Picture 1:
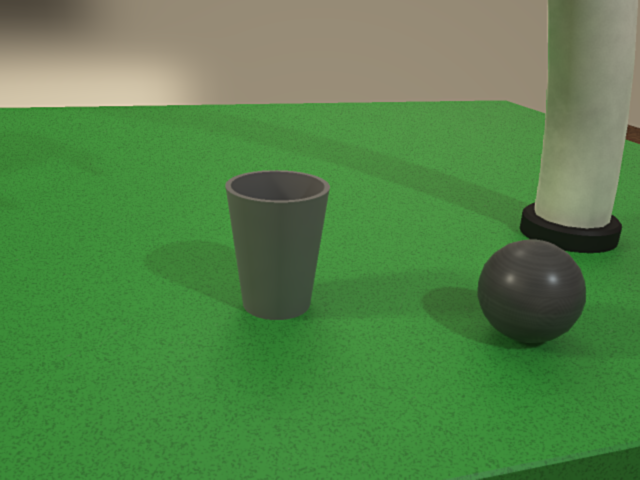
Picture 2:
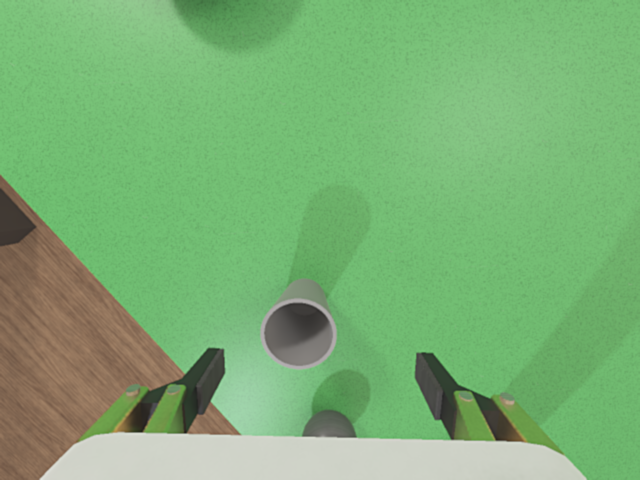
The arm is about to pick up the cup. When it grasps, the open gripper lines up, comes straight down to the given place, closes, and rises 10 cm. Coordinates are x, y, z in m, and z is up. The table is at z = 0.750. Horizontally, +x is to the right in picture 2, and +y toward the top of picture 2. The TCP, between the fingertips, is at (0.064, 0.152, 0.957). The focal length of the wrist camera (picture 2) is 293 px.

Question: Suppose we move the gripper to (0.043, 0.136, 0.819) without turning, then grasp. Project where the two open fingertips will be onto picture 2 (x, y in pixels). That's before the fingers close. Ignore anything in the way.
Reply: (251, 291) and (347, 293)

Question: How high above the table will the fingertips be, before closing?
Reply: 0.069 m

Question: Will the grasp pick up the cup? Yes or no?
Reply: No

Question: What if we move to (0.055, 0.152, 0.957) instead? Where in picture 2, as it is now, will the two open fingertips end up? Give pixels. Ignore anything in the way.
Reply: (207, 360) and (396, 364)

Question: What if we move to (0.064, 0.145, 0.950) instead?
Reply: (230, 365) and (409, 369)

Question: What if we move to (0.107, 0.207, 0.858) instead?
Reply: (317, 223) and (435, 225)

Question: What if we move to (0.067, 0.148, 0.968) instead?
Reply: (225, 383) and (428, 388)

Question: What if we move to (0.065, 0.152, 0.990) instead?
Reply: (200, 412) and (446, 417)

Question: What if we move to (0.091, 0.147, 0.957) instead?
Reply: (281, 370) and (470, 374)

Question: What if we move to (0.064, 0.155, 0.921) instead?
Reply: (244, 321) and (396, 324)

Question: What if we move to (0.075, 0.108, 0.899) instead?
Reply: (271, 369) and (401, 371)
